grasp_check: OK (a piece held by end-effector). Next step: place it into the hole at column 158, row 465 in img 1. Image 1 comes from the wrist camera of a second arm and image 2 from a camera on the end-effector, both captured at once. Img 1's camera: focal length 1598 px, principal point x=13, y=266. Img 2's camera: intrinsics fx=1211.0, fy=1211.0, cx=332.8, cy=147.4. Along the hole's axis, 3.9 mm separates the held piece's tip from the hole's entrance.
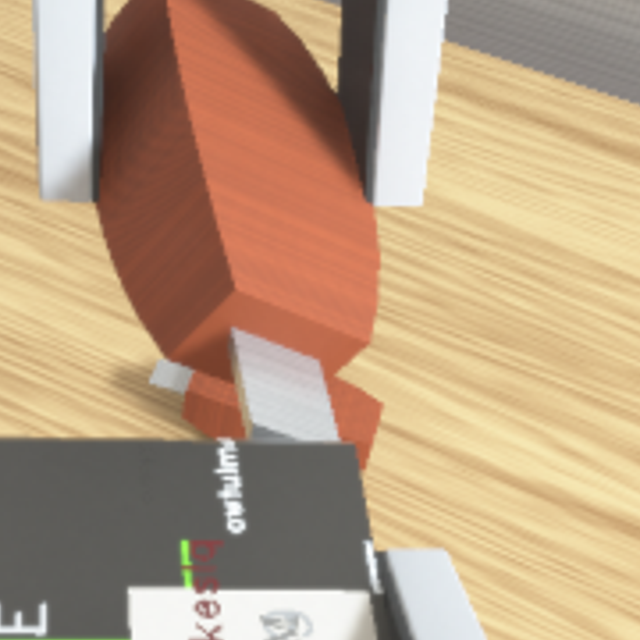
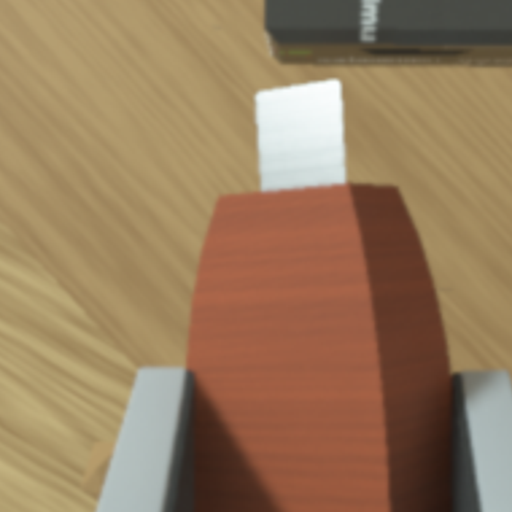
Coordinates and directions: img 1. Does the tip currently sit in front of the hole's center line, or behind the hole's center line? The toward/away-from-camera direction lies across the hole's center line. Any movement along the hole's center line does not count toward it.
Behind
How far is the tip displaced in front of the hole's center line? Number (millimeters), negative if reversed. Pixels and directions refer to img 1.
-4
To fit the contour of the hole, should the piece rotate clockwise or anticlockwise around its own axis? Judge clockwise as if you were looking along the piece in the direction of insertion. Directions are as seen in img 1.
Clockwise
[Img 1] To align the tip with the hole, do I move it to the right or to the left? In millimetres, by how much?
Left, 12 mm
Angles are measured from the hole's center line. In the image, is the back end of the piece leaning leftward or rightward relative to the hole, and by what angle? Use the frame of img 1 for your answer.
Leftward, 4°
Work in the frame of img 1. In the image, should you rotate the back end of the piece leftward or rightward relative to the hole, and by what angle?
Rightward, 4°
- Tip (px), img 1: x=289, y=445
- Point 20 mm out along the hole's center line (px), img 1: x=146, y=302
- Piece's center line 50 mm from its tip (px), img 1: x=210, y=99
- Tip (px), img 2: x=302, y=88
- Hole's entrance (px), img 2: x=415, y=52
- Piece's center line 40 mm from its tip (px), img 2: x=323, y=446
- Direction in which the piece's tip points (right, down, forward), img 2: [-0.06, -0.99, 0.10]
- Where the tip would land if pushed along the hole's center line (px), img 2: x=302, y=54
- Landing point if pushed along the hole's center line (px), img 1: x=294, y=479
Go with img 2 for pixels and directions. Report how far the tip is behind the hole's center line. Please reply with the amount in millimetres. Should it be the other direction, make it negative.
2
